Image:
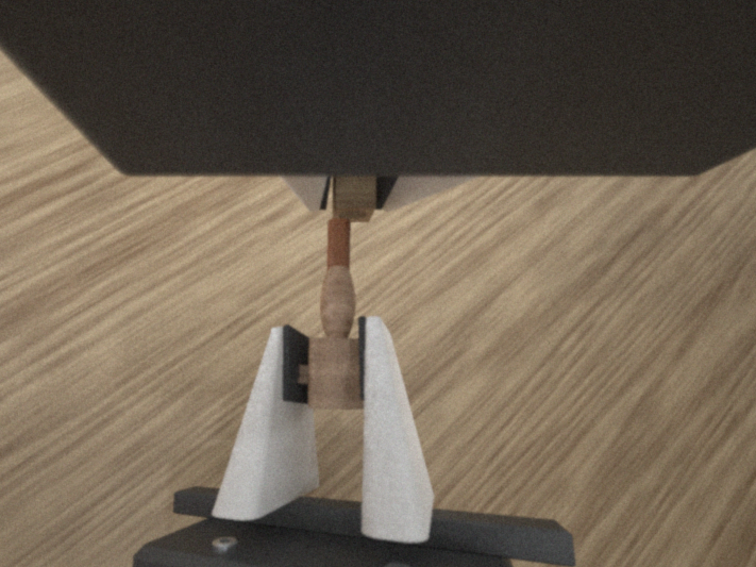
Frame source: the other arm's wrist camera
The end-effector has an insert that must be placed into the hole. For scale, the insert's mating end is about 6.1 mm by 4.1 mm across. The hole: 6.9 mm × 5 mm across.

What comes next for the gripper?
Twist the insert 4.0 degrees clockwise, as seen from its tail end. Move the insert 3.6 mm right and 2.4 mm to the near side. Then push it straight in.

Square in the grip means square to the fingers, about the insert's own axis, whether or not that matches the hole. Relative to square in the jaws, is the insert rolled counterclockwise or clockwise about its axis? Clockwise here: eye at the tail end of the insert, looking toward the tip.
Clockwise

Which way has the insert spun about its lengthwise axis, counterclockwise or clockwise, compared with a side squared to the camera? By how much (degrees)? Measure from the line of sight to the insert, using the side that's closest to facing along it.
Clockwise, 3.2 degrees

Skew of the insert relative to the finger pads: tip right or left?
Right
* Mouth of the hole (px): [353, 215]
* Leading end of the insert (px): [339, 221]
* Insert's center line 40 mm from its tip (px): [336, 373]
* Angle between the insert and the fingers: 9.3 degrees
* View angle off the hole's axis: 65.4 degrees

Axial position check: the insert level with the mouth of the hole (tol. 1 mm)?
Yes
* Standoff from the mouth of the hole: 0.2 mm
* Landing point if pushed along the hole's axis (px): [339, 220]
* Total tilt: 1.5 degrees
